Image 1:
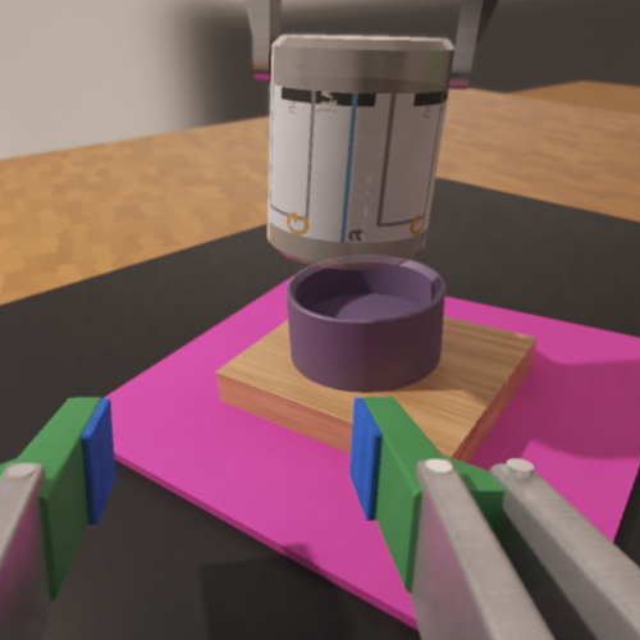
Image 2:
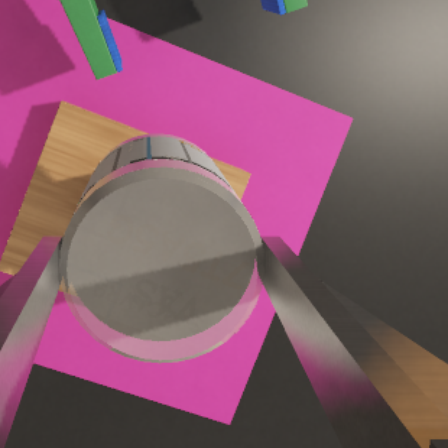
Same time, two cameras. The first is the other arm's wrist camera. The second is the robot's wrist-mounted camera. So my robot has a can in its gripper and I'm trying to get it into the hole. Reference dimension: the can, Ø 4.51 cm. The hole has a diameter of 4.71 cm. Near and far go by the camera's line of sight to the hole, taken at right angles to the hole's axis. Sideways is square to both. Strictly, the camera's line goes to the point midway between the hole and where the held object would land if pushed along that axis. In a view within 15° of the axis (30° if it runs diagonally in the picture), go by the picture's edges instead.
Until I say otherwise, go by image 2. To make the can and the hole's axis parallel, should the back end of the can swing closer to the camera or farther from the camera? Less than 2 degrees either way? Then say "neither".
neither
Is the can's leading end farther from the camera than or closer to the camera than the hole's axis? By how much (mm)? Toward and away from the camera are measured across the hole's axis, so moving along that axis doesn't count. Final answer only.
19.3 mm closer
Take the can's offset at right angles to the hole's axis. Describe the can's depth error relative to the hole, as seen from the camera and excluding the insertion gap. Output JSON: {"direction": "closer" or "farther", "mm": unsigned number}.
{"direction": "closer", "mm": 19.3}
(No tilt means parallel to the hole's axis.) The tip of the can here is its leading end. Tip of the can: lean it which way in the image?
Left
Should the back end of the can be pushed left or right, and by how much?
Right, 6.4°
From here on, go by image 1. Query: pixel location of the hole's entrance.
(363, 284)
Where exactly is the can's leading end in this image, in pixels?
(344, 244)
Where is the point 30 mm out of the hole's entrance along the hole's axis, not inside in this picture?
(363, 197)
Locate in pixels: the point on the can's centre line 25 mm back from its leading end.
(352, 156)
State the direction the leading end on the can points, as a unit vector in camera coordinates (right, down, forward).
[-0.02, 0.88, 0.48]
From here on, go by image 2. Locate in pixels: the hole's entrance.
(142, 245)
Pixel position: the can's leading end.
(156, 201)
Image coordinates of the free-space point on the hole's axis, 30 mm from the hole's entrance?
(151, 274)
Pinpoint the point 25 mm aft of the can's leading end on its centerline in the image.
(158, 227)
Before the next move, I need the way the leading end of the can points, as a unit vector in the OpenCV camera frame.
[0.00, -0.14, 0.99]
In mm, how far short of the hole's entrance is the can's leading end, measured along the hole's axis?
23.0 mm
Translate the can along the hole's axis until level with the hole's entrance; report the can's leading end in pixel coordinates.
(148, 187)
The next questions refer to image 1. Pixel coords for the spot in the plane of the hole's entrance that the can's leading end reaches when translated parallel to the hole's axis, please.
(346, 313)
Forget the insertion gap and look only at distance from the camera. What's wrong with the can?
Too close to the camera.
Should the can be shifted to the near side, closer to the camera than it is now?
No
